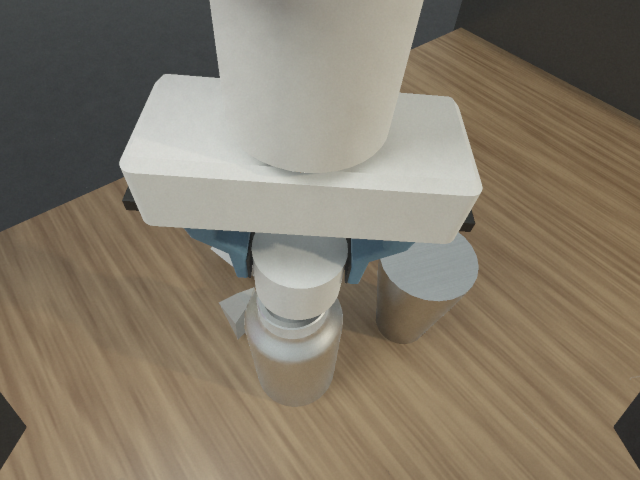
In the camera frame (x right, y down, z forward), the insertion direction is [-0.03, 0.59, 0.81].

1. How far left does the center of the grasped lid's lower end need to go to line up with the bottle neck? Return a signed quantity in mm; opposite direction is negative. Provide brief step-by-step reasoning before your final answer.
Bottom at [298, 281], bottle neck at [293, 295]
Gap along the axis ≈ 14.4 mm
Pushed straight on, it lands at [298, 295]
Its miss has a component of 5.3 px right
Scale that way ≈ 1.9 px/mm
Offset = 5.3 / 1.9 = 2.8 mm
So: 2.8
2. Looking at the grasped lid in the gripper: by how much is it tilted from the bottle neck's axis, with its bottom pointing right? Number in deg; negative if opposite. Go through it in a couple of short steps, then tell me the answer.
Bottom at [298, 281]
20 mm back along its center line: [299, 259]
If it were straight, that would be at [297, 258]
The difference has a component of 1.8 px right
At about 2.18 px/mm, that's 1.8 / 2.18 = 0.8 mm
Its tail end leans asin(0.8 / 20) = 2° that way, so its bottom points left
So: -2
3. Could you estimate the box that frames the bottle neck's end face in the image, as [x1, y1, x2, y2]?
[257, 265, 327, 327]
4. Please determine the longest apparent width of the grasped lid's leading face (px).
85
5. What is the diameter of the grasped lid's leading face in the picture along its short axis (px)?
73
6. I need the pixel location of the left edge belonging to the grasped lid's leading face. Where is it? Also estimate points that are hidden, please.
[255, 281]
